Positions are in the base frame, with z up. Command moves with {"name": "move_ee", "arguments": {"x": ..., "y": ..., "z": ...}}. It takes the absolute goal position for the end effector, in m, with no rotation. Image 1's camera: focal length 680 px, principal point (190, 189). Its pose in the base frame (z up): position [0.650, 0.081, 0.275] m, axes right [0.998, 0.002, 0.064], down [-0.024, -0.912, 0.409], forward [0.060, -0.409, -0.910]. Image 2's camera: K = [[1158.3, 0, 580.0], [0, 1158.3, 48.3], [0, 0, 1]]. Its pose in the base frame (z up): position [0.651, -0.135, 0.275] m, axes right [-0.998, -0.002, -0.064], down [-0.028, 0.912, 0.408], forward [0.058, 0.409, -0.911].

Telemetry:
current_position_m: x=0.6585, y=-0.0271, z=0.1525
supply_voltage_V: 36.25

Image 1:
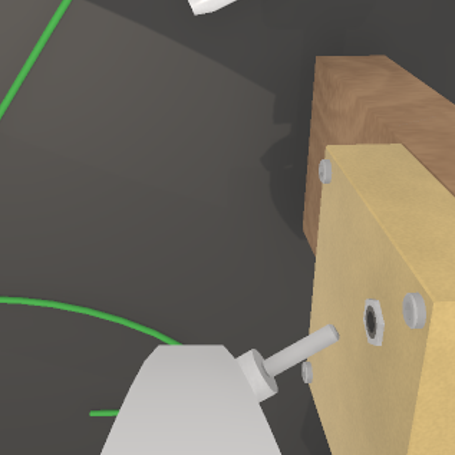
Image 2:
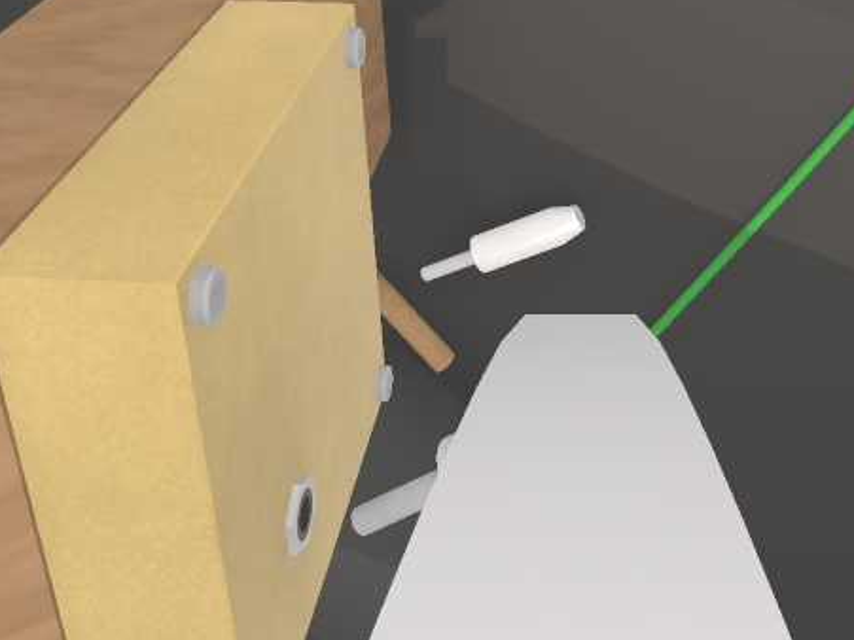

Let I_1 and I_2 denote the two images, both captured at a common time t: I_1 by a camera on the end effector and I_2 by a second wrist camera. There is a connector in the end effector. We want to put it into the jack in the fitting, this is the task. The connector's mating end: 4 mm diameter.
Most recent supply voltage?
36.25 V

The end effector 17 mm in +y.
{"name": "move_ee", "arguments": {"x": 0.6585, "y": -0.0101, "z": 0.1525}}
